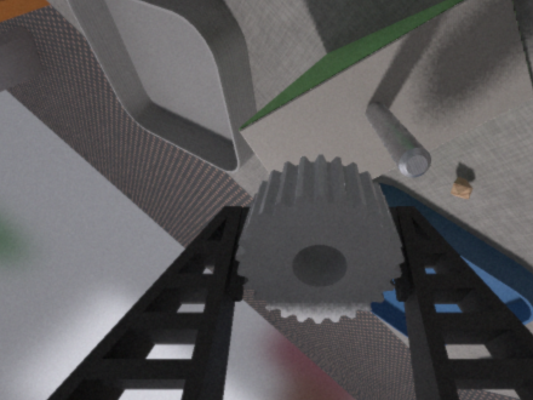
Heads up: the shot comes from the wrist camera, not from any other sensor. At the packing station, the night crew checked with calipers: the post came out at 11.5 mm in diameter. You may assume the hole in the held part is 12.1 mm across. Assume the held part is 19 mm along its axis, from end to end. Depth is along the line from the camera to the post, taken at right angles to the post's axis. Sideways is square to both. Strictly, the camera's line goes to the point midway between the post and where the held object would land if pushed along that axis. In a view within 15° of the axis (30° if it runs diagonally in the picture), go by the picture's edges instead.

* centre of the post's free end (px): (416, 165)
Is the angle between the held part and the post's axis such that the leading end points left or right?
right
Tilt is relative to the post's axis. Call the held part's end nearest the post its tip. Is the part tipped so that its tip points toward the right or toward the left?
Its tip points toward the right.
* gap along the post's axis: 26.6 mm
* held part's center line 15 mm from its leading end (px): (319, 254)
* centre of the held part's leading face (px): (319, 216)
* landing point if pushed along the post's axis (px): (314, 173)
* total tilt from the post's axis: 3.2°
